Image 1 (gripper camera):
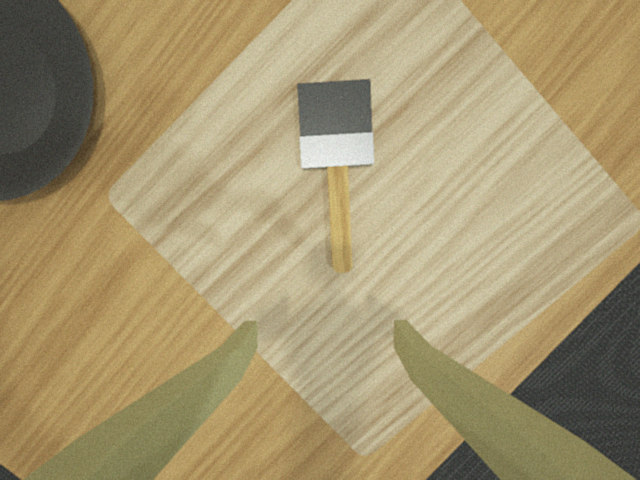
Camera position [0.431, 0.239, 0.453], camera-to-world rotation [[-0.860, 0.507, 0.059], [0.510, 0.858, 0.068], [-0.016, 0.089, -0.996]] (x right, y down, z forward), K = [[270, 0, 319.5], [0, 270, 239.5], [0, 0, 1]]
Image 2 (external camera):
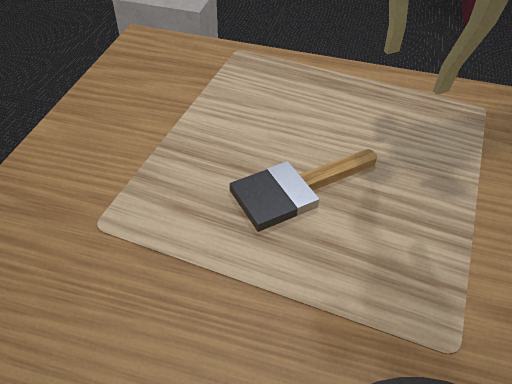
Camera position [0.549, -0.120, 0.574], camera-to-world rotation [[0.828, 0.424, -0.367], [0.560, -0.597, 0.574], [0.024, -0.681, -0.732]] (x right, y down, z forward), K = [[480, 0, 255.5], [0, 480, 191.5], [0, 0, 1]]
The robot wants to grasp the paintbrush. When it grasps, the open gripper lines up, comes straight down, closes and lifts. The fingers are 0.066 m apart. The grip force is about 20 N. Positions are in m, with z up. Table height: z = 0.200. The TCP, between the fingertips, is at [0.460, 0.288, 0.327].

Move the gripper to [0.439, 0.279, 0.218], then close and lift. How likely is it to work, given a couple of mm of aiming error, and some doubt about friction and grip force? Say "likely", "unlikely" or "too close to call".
unlikely
